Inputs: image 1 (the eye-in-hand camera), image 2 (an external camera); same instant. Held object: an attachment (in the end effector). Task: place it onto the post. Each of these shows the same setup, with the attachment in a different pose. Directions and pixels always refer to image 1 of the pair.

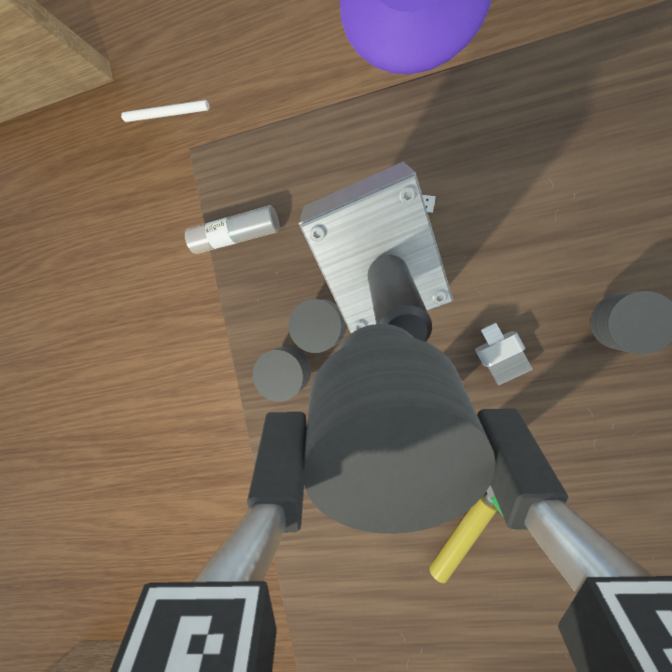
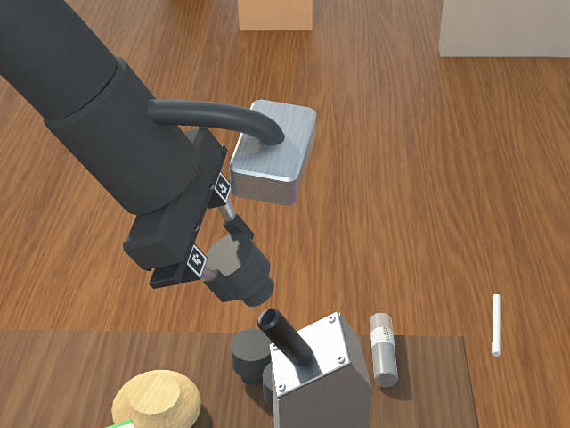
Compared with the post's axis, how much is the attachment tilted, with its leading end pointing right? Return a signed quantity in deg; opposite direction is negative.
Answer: 0
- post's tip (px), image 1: (405, 332)
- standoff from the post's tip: 15 mm

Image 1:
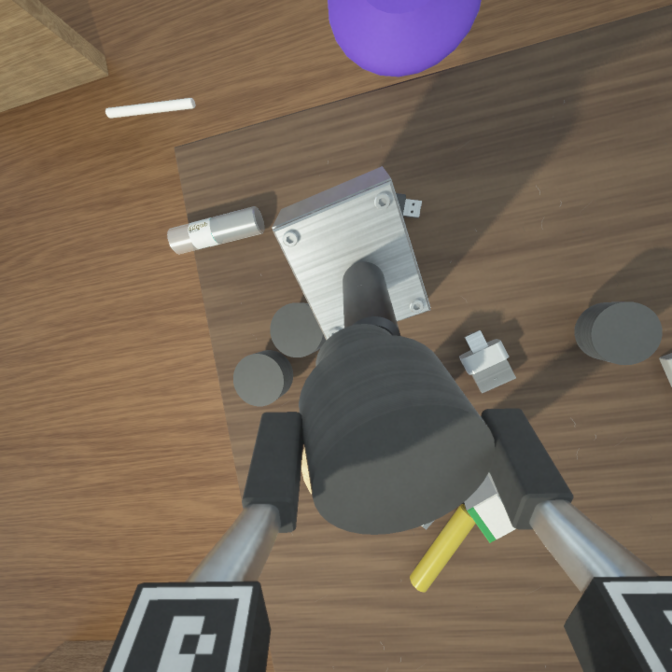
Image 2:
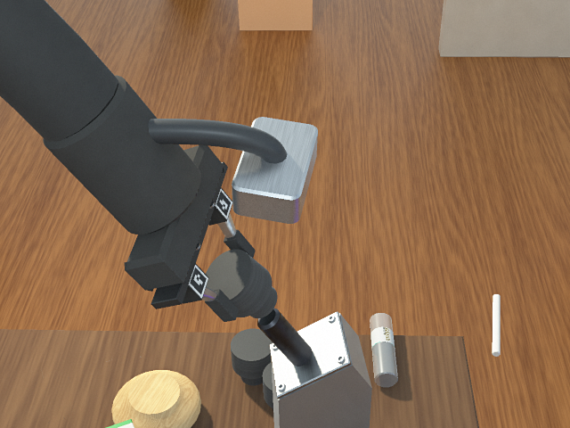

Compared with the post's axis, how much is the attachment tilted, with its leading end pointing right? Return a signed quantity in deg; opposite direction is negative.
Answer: -10
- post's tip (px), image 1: (373, 344)
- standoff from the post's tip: 10 mm

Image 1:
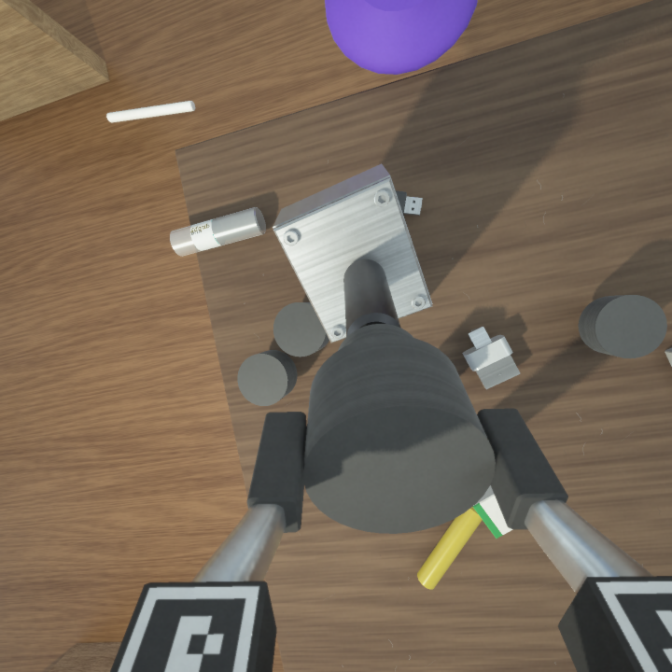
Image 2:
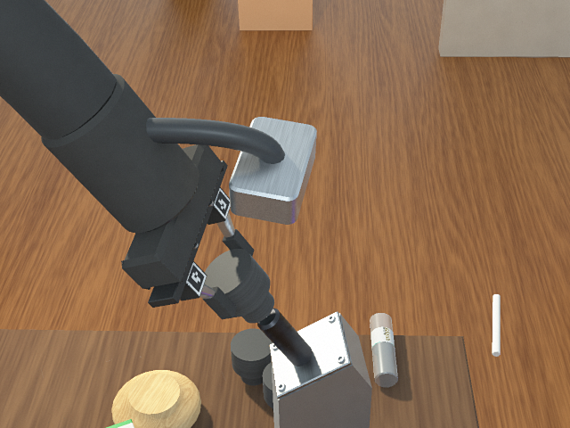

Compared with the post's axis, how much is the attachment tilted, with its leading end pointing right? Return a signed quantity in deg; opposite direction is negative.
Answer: 0
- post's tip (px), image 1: (375, 340)
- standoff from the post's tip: 11 mm

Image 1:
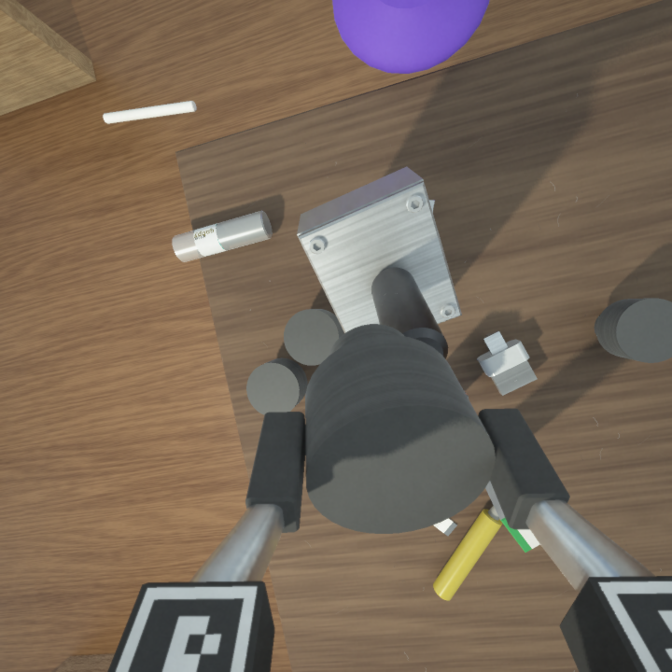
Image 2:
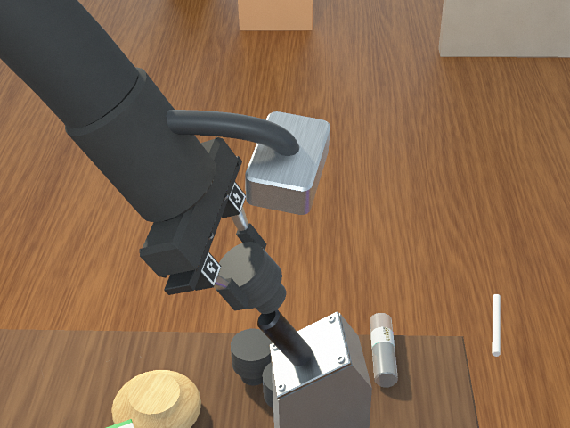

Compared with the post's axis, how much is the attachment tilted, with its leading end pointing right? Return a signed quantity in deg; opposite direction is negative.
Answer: -2
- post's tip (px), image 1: (419, 357)
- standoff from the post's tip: 1 mm

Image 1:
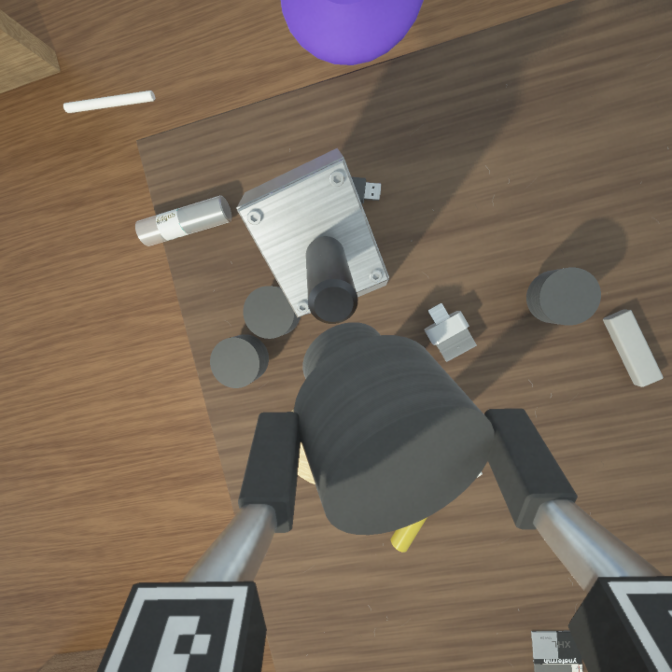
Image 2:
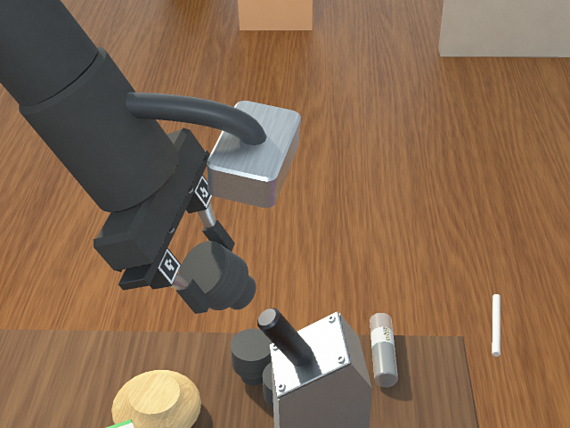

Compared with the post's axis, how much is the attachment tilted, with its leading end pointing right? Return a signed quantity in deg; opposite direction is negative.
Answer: -14
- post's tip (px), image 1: (333, 304)
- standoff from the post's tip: 30 mm

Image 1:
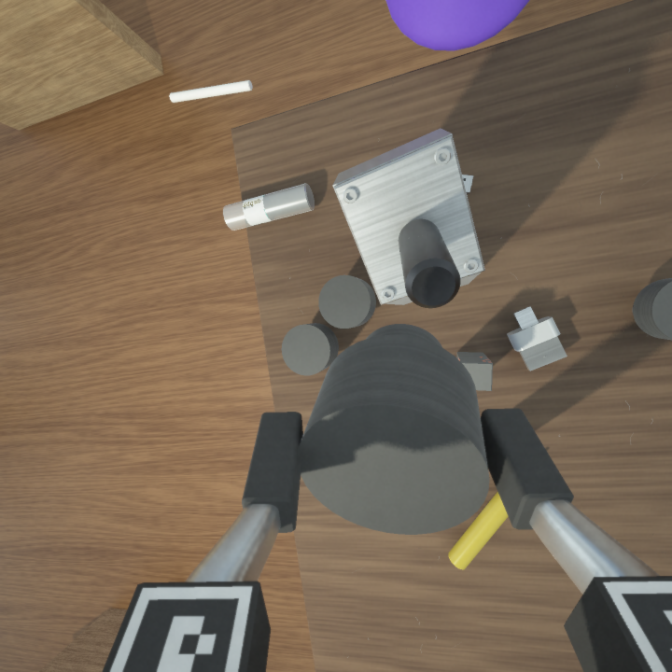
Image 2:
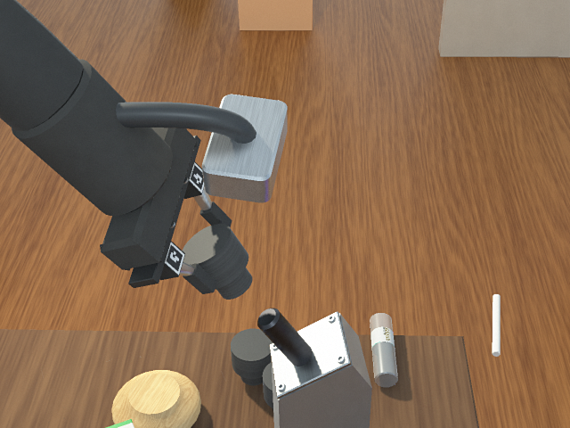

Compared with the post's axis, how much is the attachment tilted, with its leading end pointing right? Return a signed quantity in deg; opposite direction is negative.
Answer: 7
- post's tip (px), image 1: (433, 286)
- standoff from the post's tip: 24 mm
